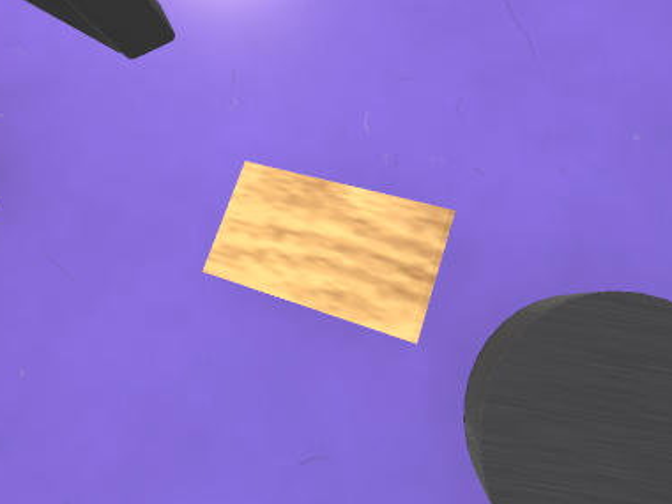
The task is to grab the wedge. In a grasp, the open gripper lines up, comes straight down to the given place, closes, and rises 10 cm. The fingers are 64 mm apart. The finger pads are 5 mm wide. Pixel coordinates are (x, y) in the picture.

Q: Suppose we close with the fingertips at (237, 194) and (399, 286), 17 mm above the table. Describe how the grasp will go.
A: A finger hits the wedge on the way in.
